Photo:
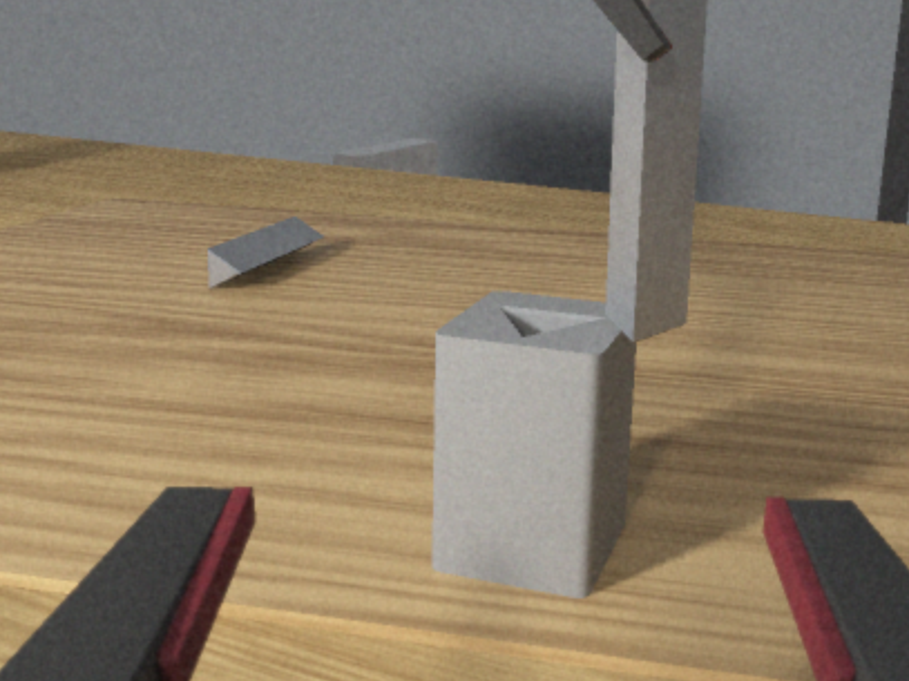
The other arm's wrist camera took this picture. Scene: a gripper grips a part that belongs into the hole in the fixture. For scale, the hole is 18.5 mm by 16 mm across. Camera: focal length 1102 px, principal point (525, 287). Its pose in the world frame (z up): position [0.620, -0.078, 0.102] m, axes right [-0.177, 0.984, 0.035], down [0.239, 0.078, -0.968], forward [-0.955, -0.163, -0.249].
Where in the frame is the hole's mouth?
(542, 319)

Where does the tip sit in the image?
(641, 329)

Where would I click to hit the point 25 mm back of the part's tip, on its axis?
(648, 192)

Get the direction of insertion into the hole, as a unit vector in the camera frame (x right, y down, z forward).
[-0.04, 0.97, 0.25]

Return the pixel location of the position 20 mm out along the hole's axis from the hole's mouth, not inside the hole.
(546, 213)

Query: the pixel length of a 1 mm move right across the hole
5.4

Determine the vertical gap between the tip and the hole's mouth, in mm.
0.5

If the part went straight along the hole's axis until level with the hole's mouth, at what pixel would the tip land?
(641, 332)

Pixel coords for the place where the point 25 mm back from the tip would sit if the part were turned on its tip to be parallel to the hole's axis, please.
(650, 191)

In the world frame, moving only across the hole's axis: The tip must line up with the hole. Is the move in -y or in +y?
-y

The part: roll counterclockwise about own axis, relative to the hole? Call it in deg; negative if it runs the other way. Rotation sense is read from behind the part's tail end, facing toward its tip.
+2

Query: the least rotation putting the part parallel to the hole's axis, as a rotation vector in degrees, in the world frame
[-1, -3, 0]

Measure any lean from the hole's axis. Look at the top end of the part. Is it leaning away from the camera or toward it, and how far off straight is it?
Toward the camera, 3 degrees

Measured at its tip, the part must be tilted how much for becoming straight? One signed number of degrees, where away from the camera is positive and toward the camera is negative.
-3°

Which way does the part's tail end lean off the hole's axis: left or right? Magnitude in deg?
1 deg left

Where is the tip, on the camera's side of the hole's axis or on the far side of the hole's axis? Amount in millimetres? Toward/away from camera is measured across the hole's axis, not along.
4.7 mm to the camera's side

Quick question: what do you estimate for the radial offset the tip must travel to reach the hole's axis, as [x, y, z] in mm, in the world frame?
[-2.8, -18.5, 0.0]

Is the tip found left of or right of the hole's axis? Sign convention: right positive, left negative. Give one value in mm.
+18.1
